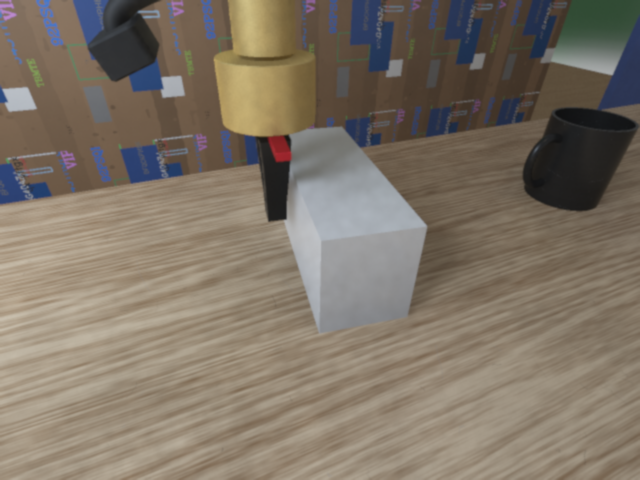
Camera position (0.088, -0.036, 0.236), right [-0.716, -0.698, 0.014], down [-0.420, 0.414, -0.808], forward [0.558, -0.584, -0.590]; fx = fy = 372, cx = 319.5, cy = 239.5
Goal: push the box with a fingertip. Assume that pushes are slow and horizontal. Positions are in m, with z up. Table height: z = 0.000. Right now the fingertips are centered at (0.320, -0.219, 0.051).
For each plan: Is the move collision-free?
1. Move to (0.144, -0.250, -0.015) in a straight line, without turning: No.
